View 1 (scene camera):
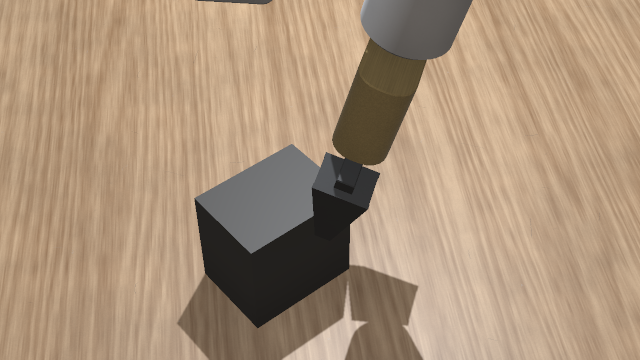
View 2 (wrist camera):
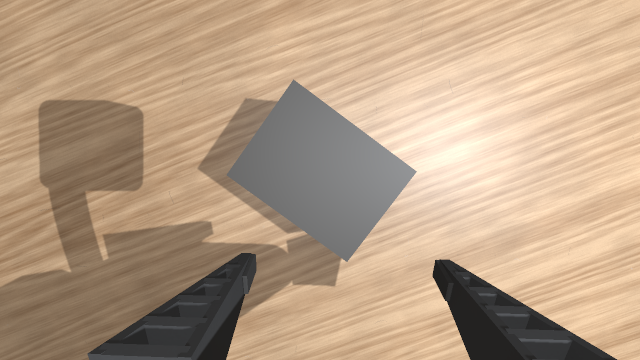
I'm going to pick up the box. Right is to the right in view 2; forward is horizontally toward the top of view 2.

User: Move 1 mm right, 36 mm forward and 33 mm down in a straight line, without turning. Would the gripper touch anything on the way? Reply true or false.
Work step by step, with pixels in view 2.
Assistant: Path of the gripper's tip: [344, 264] to [342, 176]
Height above the table: 79 mm to 45 mm
After 30 mm, a finger hits the box at [264, 197].
Answer: true
